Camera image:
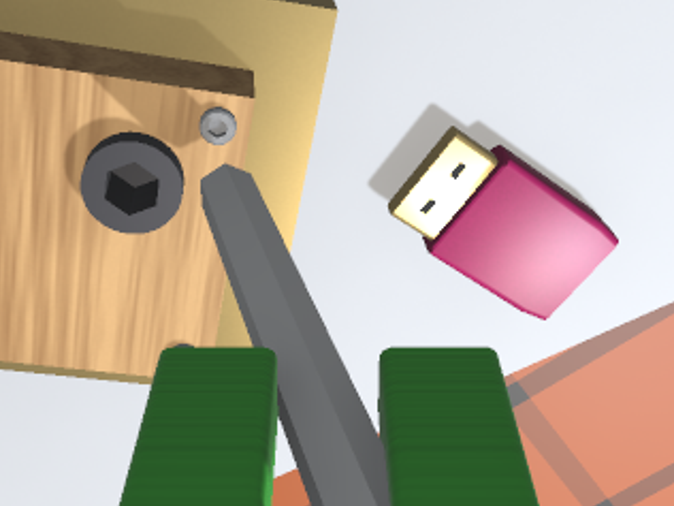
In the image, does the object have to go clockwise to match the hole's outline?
Yes.

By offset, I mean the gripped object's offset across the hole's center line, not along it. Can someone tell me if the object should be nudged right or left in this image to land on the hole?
It should be nudged left.

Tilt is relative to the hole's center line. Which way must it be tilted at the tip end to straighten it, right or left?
right

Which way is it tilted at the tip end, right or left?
left

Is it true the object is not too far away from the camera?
Yes

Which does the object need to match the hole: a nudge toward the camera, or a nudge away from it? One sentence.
It needs a nudge away from the camera.
